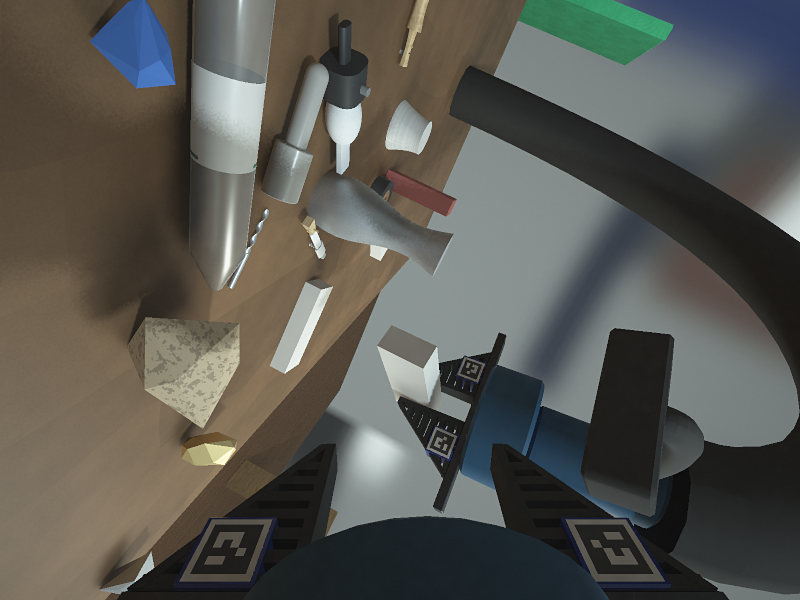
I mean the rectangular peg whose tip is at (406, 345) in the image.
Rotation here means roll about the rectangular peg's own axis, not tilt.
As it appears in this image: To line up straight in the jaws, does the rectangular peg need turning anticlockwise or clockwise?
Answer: Anticlockwise
